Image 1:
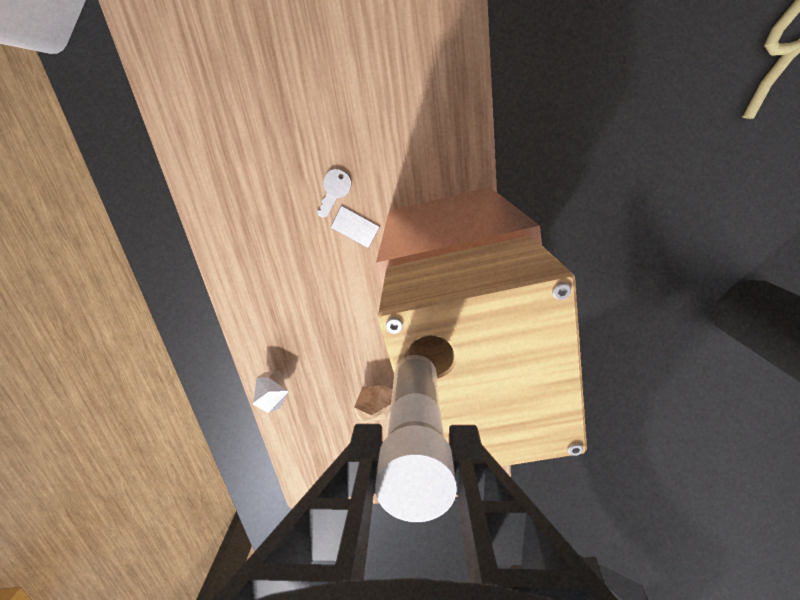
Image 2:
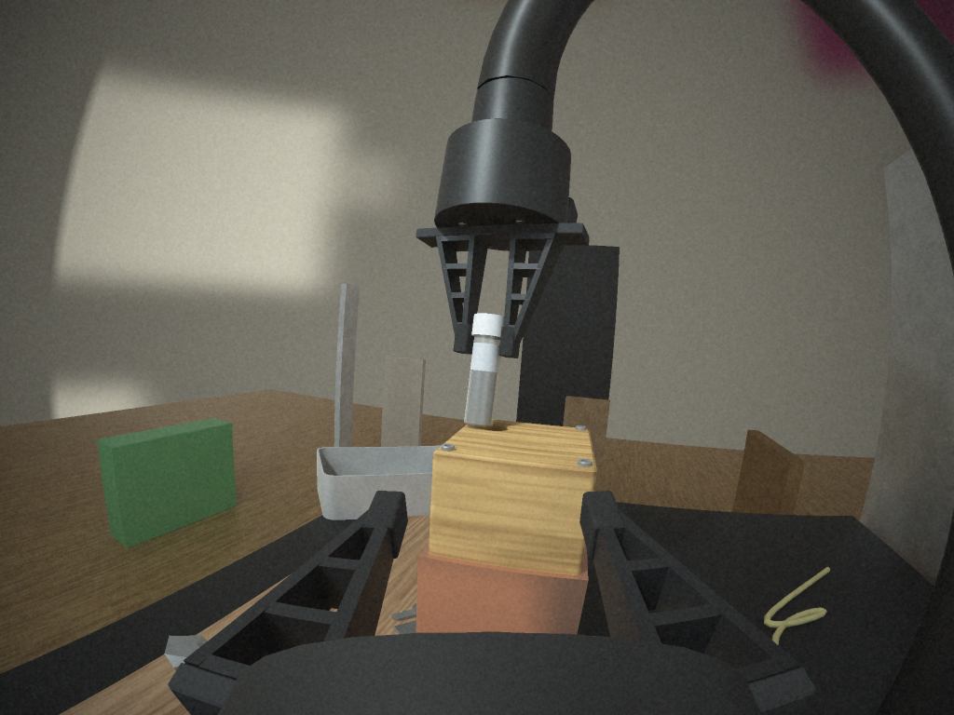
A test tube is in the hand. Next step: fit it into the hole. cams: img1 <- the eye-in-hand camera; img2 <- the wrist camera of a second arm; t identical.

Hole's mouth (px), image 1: (430, 357)
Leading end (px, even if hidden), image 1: (415, 373)
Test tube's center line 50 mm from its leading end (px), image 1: (415, 460)
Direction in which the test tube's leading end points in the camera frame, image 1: [0.04, -0.28, 0.96]
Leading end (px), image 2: (478, 425)
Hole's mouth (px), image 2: (492, 426)
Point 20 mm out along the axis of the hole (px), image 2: (495, 391)
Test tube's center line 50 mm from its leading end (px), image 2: (489, 335)
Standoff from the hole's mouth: 1 mm
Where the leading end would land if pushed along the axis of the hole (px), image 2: (478, 427)
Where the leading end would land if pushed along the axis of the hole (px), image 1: (415, 371)
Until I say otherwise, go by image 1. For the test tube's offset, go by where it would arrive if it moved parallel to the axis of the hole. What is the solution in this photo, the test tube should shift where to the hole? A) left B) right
B
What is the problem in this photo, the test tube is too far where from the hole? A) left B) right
A
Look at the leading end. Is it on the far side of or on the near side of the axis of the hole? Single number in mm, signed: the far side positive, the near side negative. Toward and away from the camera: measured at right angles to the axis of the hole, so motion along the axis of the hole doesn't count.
6
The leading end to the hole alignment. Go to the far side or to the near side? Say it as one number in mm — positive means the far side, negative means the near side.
-6
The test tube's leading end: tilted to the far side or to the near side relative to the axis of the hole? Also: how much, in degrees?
Far side, 8°
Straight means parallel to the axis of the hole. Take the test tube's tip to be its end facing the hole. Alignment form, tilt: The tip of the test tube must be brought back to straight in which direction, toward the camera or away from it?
The tip must be brought back 8° toward the camera.
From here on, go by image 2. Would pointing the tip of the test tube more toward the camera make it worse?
Yes
